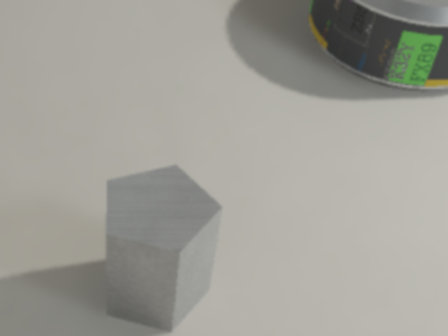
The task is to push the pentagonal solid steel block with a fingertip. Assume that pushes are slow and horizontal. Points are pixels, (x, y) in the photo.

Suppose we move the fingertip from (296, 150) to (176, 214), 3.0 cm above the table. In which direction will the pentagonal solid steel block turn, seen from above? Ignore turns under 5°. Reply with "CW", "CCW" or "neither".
neither

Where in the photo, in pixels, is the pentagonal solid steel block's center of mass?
(155, 250)
